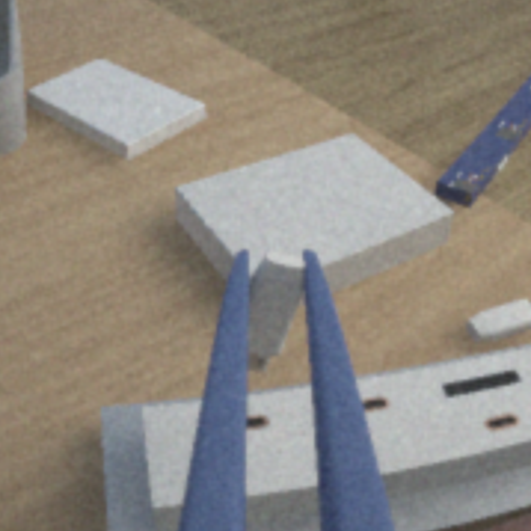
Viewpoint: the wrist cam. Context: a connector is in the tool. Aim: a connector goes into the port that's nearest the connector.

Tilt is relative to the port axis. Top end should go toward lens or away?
toward
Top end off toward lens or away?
away
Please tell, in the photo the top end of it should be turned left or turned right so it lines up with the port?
left
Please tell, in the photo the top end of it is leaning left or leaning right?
right
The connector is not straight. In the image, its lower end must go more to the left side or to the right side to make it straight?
right
